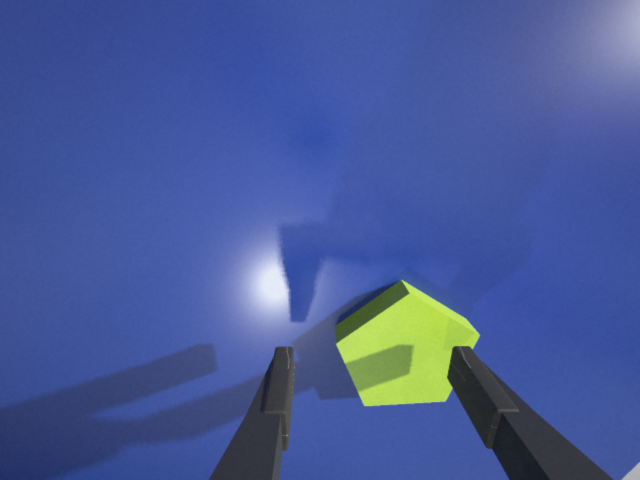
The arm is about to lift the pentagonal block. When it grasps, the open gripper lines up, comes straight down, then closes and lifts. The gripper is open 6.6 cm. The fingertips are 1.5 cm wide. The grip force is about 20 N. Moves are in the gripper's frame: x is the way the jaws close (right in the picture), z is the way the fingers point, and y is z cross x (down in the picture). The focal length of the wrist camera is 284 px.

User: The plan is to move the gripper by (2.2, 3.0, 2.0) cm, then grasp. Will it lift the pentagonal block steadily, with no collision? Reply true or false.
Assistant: true

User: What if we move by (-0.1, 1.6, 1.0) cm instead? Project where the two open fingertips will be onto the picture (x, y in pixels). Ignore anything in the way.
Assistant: (294, 375) and (432, 374)

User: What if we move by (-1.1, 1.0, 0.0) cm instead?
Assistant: (269, 381) and (420, 380)

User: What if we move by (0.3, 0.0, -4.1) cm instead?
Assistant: (293, 469) and (521, 466)

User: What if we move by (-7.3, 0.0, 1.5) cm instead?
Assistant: (141, 340) and (282, 340)

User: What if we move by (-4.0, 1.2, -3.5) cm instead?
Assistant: (161, 474) and (368, 472)

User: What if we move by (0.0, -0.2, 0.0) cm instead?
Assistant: (294, 358) and (449, 358)

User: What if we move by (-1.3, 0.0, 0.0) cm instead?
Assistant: (263, 363) and (419, 362)
